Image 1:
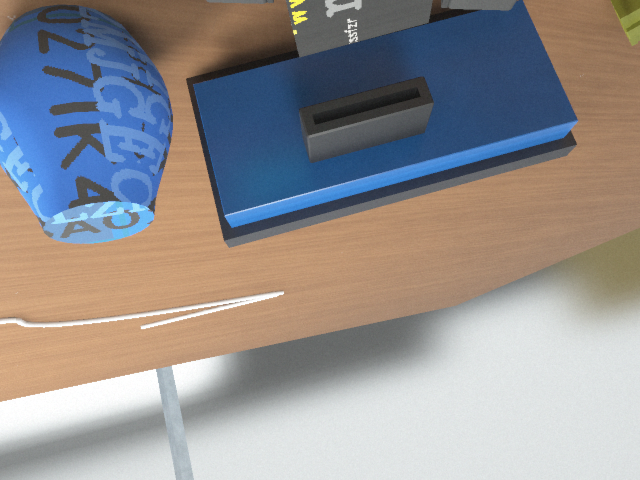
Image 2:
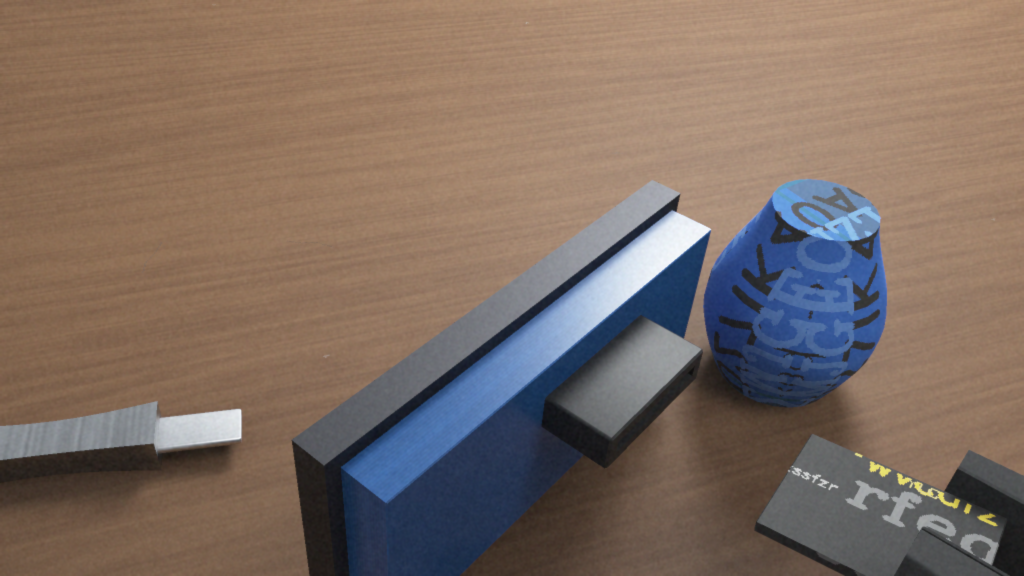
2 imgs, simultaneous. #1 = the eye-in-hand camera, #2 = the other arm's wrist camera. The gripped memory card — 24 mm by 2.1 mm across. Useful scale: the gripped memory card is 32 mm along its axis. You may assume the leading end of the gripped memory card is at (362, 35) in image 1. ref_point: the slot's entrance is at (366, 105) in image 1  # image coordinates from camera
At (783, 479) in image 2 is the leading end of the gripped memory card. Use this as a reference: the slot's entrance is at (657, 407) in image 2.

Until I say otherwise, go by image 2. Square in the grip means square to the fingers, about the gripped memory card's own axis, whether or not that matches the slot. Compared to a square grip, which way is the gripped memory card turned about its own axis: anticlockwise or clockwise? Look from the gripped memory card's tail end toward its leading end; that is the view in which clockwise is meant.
Anticlockwise
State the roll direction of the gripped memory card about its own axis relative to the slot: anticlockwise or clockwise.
Clockwise
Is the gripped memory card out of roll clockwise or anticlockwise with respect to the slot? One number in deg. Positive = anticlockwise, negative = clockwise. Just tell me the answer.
-2
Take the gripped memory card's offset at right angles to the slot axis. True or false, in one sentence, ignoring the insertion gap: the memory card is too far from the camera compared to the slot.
True, it is too far from the camera.
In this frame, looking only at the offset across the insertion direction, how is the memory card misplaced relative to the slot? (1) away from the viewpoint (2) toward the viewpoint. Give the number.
1
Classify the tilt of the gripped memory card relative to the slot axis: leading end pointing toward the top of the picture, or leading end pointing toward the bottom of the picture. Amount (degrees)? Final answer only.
6° down
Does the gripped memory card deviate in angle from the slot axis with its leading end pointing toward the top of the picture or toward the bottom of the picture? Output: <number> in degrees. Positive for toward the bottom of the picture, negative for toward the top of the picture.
6
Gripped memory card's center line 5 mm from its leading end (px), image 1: (362, 19)
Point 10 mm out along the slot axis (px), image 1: (368, 80)
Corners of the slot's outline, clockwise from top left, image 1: (311, 114), (417, 86), (420, 96), (315, 124)
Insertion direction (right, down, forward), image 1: [0.03, 0.28, 0.96]
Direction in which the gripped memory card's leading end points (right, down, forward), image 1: [0.09, 0.18, 0.98]
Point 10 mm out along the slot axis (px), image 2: (706, 437)
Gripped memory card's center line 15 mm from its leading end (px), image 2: (874, 521)
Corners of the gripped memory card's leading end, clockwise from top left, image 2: (811, 433), (808, 442), (753, 530), (755, 521)
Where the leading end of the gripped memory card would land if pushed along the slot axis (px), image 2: (661, 405)
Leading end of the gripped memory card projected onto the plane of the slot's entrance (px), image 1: (357, 104)
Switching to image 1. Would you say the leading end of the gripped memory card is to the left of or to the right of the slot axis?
Left
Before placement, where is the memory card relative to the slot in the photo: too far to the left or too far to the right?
It's too far to the left.
